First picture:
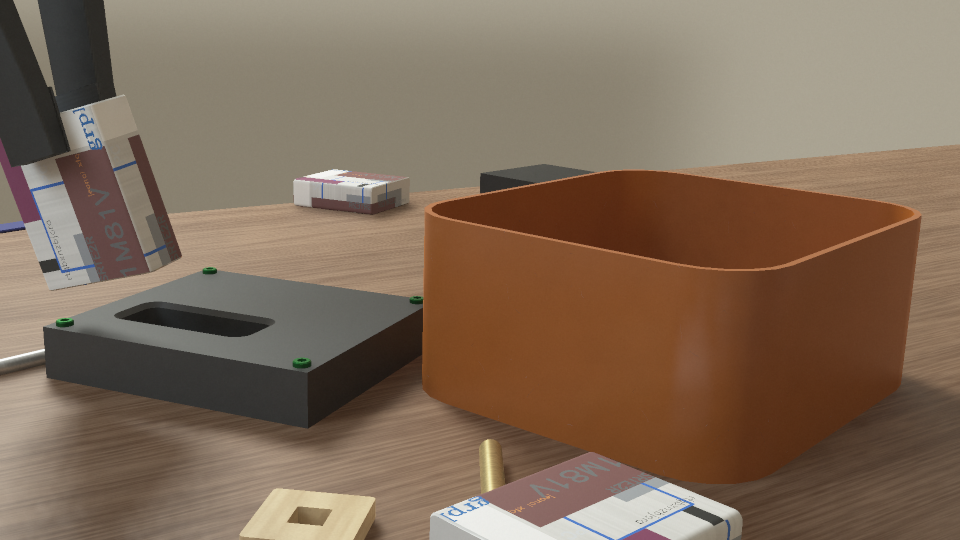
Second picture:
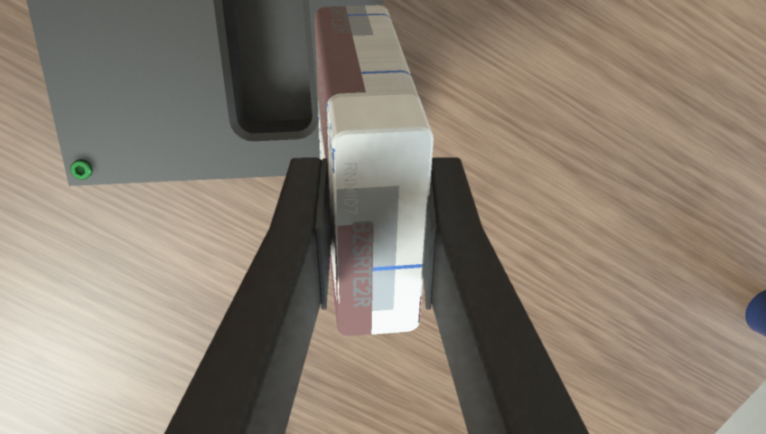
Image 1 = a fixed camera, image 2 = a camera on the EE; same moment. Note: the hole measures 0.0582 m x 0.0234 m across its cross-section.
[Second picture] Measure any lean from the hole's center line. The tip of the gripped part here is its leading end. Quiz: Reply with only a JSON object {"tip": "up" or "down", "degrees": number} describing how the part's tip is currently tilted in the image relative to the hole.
{"tip": "up", "degrees": 16}

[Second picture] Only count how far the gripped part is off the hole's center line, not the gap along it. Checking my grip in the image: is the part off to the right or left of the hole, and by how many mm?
Right, 26.1 mm

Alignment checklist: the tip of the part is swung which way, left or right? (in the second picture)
left

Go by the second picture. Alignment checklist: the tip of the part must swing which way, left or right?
right

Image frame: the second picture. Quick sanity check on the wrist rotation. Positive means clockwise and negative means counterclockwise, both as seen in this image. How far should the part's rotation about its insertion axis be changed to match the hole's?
-3°

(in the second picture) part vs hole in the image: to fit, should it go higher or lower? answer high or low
high

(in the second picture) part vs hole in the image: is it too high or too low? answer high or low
low

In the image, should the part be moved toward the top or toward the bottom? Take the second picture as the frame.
Top
